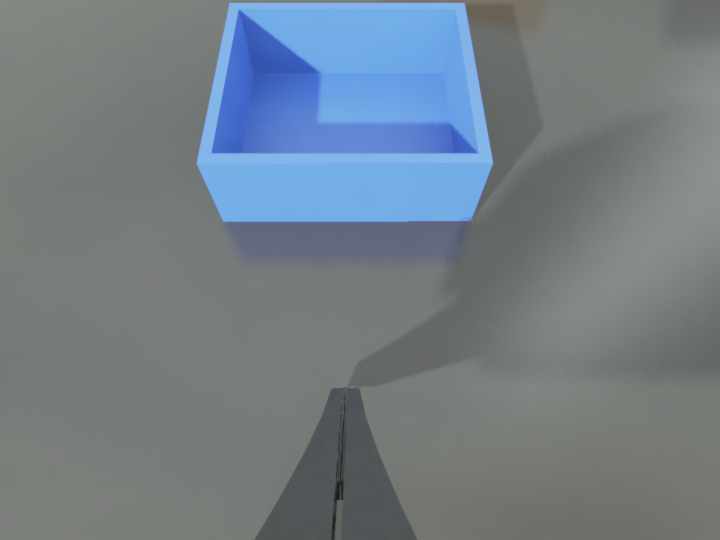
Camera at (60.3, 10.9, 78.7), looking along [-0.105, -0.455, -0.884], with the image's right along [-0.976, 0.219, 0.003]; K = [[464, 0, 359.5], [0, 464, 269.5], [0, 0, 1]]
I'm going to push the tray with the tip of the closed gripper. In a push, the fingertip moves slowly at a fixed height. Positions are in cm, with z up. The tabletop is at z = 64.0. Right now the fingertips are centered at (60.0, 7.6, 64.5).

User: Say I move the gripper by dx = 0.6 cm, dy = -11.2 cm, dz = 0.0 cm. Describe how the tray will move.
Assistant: It slides, and turns clockwise by about 30° (seen from above).
